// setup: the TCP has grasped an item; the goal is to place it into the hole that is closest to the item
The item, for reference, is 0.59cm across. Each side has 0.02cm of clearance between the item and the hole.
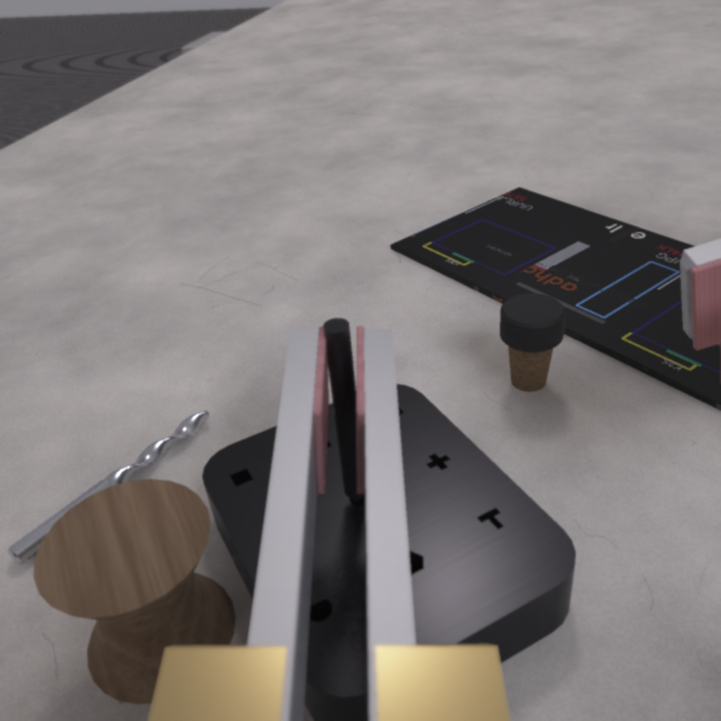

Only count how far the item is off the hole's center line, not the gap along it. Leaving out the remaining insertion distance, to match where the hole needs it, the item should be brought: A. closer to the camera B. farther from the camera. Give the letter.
B
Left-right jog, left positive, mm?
-1.2 mm
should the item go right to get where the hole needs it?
yes
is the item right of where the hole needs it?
no
